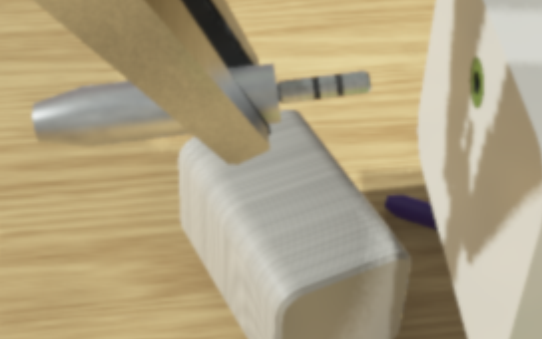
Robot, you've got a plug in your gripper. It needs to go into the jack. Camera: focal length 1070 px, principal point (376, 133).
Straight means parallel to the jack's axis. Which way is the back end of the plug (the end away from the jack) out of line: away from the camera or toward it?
Away from the camera
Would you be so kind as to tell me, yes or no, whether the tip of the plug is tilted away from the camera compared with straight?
No
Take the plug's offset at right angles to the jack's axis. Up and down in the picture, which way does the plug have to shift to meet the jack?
Down
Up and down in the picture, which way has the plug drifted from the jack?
Up
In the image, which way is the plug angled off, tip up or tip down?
Tip up
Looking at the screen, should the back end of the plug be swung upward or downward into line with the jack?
upward
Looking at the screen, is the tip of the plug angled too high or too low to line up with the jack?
Too high
